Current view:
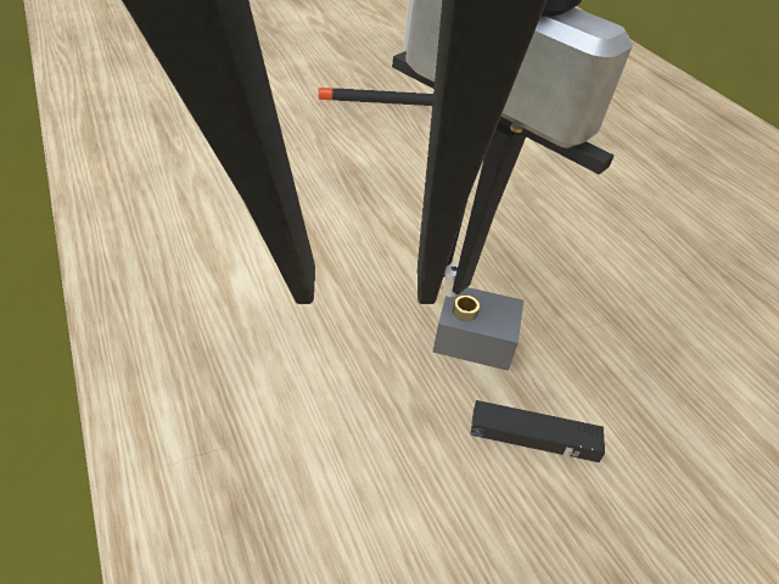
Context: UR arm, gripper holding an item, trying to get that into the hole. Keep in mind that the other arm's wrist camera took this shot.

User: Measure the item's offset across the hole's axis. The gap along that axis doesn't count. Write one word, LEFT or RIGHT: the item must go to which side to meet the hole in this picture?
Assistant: RIGHT
